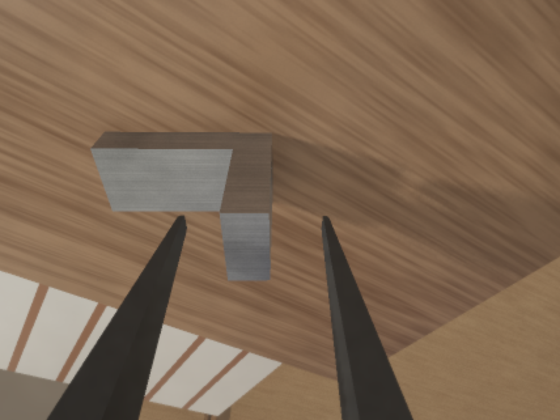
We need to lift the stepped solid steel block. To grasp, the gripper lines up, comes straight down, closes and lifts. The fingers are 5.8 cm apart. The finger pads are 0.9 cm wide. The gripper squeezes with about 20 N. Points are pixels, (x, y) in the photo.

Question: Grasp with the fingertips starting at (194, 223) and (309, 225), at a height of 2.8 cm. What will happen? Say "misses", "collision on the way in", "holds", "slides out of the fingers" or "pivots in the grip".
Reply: holds
